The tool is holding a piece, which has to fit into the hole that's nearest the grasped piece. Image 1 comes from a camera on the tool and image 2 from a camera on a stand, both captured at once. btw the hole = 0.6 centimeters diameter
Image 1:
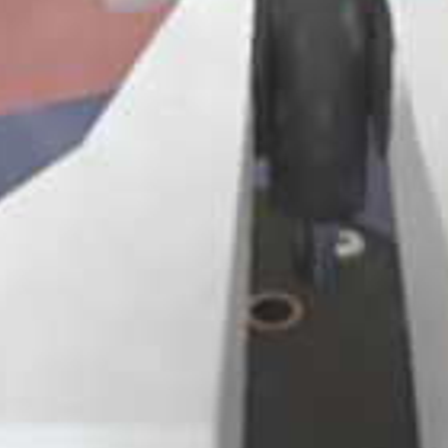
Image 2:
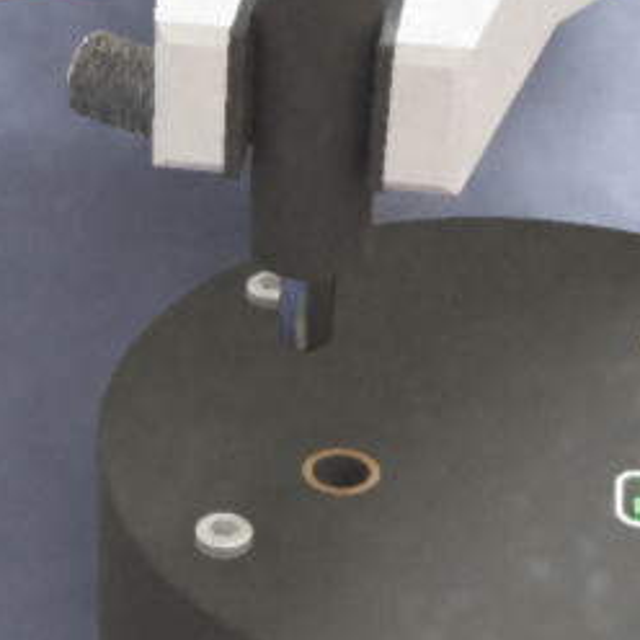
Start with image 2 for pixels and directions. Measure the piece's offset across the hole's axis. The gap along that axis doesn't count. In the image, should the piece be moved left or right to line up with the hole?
Right

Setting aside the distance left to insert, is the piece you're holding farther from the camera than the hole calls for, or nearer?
Farther

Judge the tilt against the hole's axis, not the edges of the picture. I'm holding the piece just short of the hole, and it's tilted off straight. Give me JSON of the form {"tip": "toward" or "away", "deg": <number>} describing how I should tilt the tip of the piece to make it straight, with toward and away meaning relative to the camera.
{"tip": "toward", "deg": 2}
